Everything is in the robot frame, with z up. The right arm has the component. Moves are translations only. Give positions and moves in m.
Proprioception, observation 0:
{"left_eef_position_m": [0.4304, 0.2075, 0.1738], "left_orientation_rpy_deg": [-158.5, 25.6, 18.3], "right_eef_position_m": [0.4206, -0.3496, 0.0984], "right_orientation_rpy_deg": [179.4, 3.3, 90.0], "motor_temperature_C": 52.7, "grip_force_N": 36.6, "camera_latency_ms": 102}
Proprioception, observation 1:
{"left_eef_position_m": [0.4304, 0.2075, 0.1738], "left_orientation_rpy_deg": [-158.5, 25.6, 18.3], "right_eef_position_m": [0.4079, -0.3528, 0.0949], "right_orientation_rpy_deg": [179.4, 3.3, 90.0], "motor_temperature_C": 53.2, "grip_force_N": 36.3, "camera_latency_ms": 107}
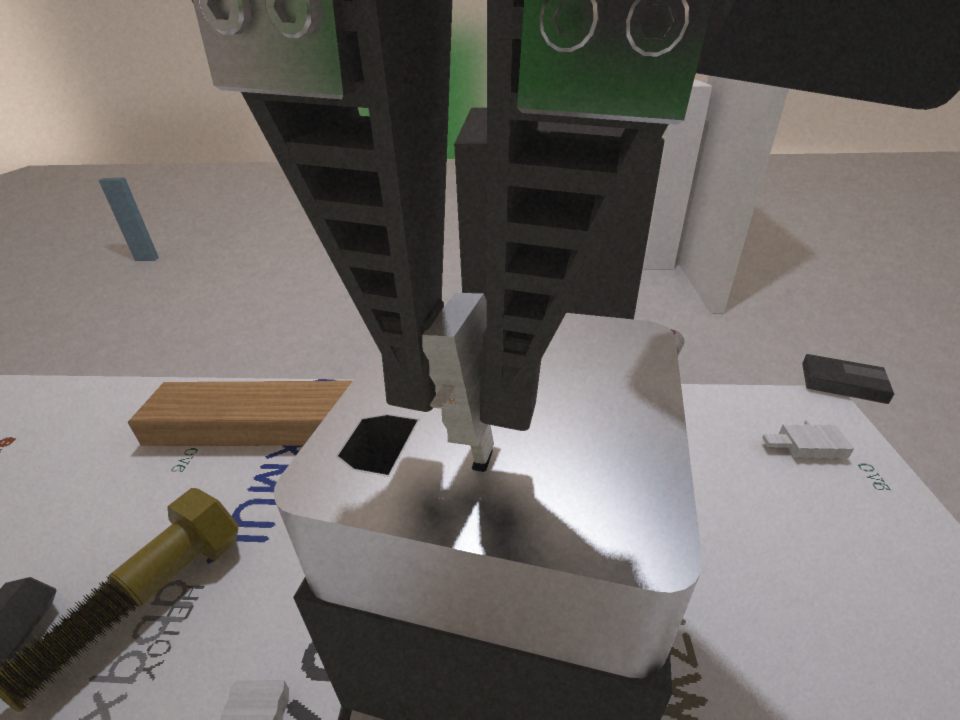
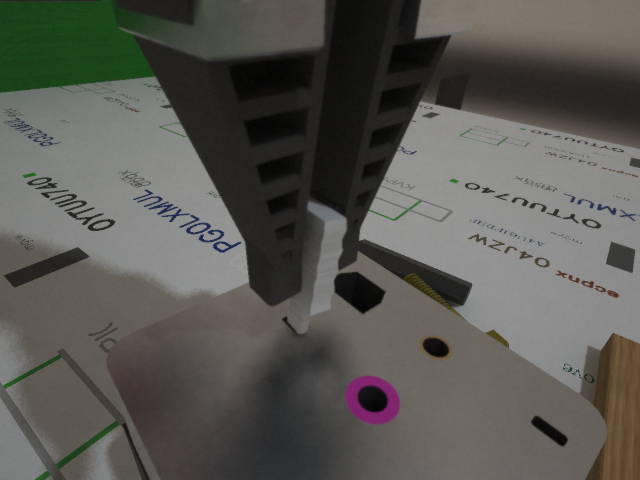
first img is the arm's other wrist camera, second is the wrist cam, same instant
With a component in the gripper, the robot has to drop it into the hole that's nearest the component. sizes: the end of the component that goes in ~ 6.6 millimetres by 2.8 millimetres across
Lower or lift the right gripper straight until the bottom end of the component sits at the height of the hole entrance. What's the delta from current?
[0.0000, 0.0000, -0.0004]
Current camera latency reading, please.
107 ms
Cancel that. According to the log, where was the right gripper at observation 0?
[0.4206, -0.3496, 0.0984]
